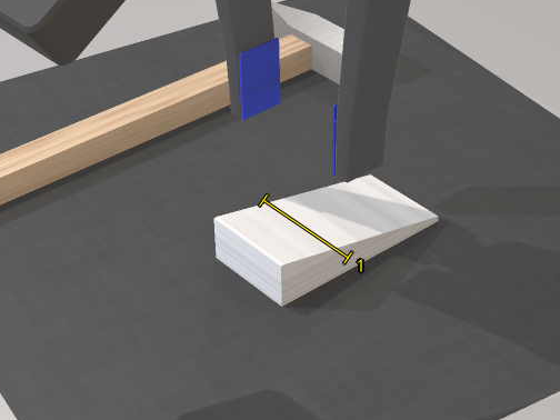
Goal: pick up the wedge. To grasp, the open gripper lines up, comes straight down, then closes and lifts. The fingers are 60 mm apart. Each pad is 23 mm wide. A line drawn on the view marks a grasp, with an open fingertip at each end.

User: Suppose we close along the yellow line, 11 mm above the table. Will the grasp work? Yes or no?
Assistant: Yes
